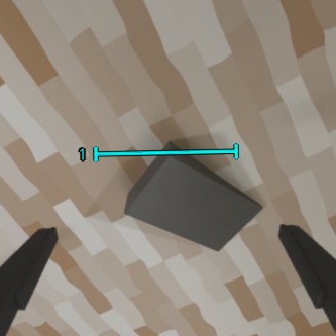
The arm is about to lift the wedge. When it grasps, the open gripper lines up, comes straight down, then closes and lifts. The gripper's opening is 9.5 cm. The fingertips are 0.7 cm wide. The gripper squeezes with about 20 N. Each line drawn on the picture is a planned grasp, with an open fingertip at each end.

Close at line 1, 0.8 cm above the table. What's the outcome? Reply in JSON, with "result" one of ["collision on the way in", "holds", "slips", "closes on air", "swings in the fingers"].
{"result": "slips"}
